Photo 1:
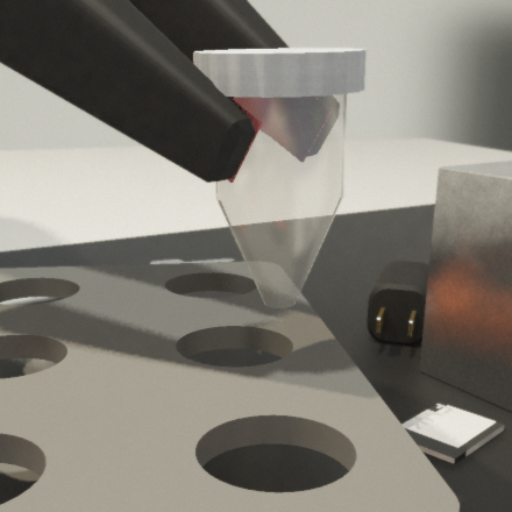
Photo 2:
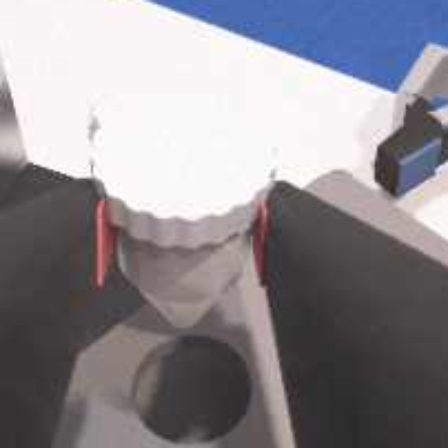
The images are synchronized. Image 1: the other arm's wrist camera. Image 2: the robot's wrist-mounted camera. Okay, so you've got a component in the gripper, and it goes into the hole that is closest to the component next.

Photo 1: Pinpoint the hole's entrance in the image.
[234, 344]
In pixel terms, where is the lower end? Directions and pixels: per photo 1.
[279, 303]
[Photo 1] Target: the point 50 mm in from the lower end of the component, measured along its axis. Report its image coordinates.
[279, 76]
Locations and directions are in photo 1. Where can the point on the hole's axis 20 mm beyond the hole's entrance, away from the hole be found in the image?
[234, 265]
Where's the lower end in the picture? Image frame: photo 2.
[183, 316]
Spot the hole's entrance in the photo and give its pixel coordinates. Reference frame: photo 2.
[191, 386]
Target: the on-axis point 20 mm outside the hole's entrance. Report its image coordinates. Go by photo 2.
[188, 340]
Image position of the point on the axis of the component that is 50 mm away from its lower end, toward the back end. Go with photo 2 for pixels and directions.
[184, 167]
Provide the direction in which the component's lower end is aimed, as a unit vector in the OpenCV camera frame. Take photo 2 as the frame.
[-0.03, 0.71, 0.70]
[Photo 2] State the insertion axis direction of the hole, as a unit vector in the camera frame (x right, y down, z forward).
[0.02, 0.71, 0.70]
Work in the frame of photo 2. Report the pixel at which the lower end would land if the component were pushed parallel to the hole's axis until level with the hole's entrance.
[185, 344]
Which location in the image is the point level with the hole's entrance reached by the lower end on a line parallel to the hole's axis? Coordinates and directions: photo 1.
[278, 352]
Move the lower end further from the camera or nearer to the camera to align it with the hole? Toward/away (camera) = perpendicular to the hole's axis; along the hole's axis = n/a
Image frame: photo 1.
further
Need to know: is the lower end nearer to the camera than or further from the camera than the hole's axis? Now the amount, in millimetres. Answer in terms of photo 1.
nearer, 4.9 mm
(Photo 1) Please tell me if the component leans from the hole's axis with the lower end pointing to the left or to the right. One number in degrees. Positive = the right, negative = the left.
1
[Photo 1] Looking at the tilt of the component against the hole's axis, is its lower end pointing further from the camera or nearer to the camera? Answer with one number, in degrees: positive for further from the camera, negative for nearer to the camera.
2
